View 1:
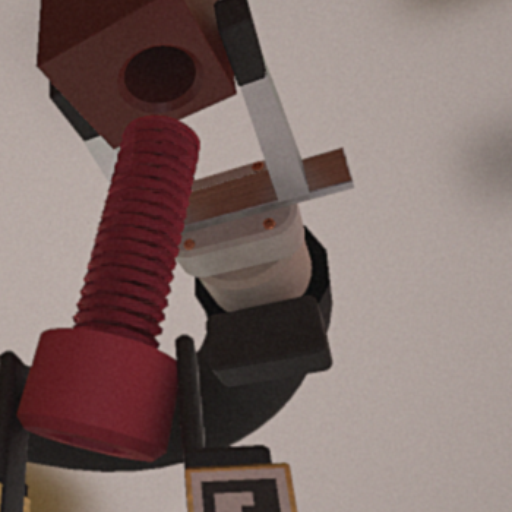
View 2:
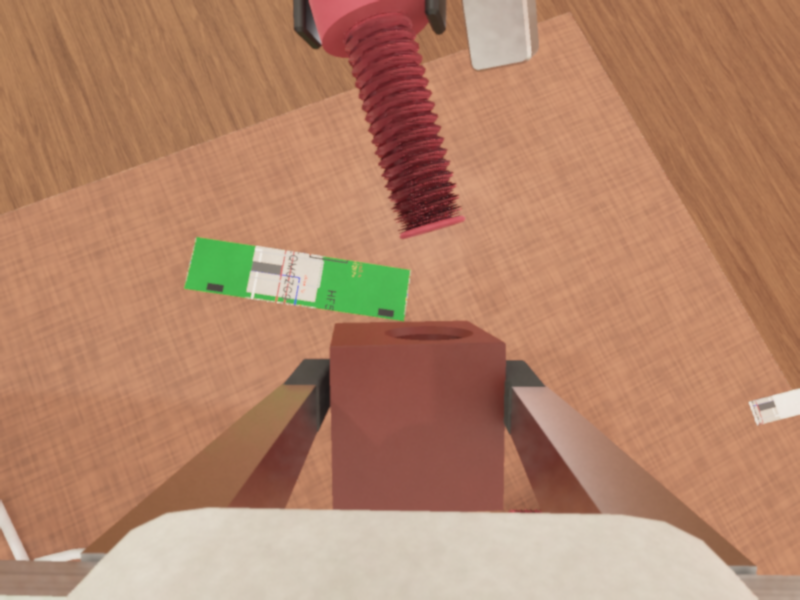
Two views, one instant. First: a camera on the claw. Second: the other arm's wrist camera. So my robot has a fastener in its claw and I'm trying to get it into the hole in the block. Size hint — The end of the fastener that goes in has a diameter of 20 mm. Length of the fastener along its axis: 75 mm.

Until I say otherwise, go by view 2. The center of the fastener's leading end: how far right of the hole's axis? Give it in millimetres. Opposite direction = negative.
1.2
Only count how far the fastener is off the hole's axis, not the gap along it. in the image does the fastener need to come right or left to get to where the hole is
left
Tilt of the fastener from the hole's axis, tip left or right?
Right
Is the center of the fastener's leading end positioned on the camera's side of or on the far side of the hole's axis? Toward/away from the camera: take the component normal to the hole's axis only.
Far side
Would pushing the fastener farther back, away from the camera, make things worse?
Yes
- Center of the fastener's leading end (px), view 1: (162, 139)
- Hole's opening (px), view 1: (160, 81)
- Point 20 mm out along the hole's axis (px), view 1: (164, 134)
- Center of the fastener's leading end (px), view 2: (433, 230)
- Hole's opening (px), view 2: (428, 332)
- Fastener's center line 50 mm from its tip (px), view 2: (383, 52)
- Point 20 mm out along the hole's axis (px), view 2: (428, 259)
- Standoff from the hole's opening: 27.9 mm
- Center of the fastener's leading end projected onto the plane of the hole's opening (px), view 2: (432, 328)
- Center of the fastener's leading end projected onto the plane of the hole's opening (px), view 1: (156, 61)
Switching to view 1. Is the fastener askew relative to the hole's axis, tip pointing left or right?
Right
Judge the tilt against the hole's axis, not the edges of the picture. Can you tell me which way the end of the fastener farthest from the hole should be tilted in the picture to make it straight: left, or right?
Right
